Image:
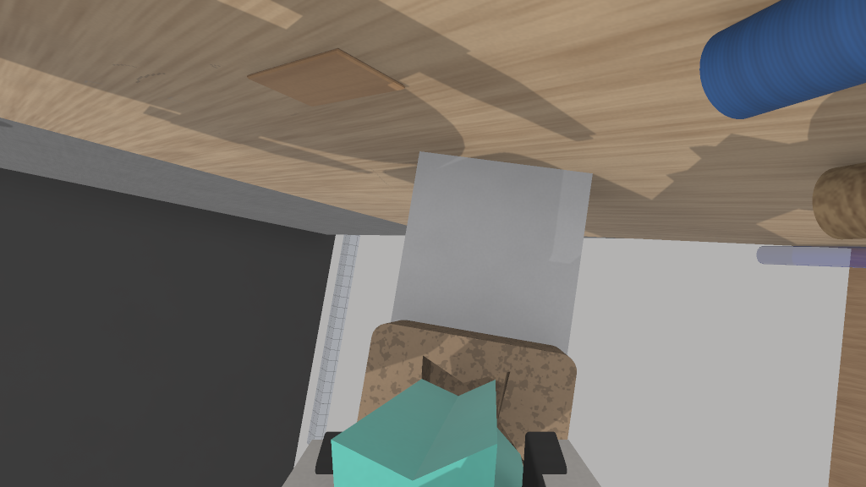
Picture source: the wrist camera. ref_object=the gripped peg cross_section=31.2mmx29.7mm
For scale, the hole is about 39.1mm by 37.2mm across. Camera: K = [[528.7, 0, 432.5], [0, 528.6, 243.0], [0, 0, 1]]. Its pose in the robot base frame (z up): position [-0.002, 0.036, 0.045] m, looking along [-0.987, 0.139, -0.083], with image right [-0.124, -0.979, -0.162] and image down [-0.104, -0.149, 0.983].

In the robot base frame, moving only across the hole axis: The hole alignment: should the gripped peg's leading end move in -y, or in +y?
+y
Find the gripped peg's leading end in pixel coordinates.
(458, 432)
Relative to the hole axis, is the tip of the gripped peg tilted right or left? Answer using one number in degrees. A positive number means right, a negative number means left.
-0.6
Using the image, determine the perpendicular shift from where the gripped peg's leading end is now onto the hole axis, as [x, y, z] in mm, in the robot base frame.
[0.0, 1.1, -0.1]
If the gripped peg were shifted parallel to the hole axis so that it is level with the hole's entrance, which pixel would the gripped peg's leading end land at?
(460, 426)
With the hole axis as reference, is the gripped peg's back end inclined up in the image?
Yes
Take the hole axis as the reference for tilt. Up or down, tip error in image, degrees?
Down 3.3°
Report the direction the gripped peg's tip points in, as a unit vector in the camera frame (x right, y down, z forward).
[0.11, 0.16, 0.98]
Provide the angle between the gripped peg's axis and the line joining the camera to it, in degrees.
11.0
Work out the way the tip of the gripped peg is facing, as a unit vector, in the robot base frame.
[-1.00, 0.00, 0.06]
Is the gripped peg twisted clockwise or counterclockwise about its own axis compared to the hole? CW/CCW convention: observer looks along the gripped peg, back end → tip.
Counterclockwise
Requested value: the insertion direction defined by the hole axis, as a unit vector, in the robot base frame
[-1.00, 0.00, 0.00]
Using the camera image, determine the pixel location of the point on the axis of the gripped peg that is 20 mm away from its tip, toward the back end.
(452, 449)
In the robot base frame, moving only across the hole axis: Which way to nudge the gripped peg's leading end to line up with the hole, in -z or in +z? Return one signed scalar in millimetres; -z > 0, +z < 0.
0.1
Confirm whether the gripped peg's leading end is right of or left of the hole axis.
Right
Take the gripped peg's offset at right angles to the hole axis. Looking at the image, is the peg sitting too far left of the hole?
No
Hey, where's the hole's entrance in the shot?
(456, 424)
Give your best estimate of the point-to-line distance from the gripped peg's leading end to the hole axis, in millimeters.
1.1
